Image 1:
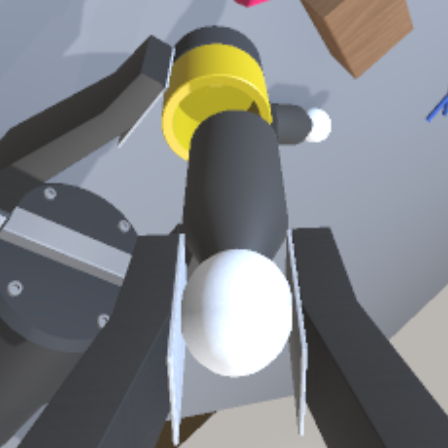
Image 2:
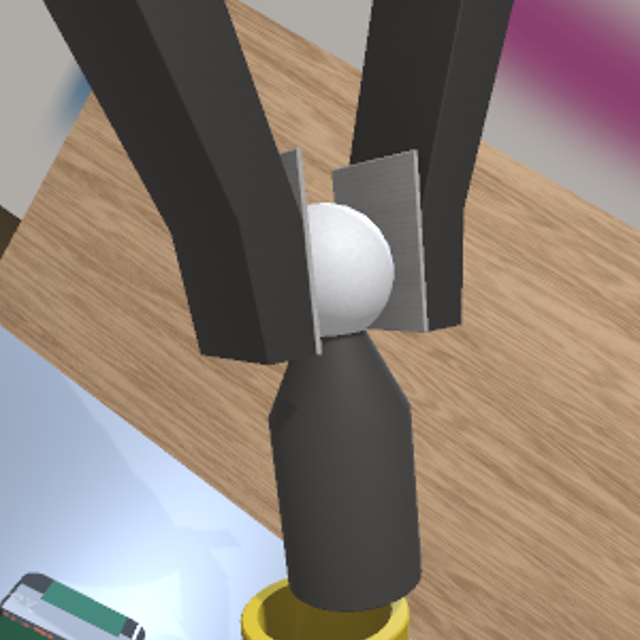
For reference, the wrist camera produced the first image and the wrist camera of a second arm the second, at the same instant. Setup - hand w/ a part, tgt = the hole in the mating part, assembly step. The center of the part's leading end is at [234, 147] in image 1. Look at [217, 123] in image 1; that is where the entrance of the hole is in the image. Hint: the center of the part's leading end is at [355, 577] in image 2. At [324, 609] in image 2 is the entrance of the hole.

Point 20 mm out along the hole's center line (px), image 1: [218, 165]
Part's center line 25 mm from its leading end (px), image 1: [235, 204]
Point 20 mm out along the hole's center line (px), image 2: [319, 513]
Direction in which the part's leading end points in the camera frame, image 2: [0.09, 0.96, 0.25]
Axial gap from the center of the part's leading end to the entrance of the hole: 6.8 mm
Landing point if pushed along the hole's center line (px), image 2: [356, 609]
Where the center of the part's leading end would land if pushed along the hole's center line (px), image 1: [233, 133]

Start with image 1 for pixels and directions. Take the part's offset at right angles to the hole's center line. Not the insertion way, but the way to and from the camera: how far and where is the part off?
4.2 mm too far from the camera

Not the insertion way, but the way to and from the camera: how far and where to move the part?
4.2 mm closer to the camera

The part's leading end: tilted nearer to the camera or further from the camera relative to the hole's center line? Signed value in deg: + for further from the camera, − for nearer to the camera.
1.8

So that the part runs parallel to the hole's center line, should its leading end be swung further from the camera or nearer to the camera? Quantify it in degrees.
Nearer, 1.8°

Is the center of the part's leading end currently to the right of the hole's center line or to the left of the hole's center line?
Right

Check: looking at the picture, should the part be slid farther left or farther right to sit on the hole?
Farther left

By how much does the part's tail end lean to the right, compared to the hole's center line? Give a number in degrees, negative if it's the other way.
-2.4

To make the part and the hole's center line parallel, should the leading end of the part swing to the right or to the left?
Left
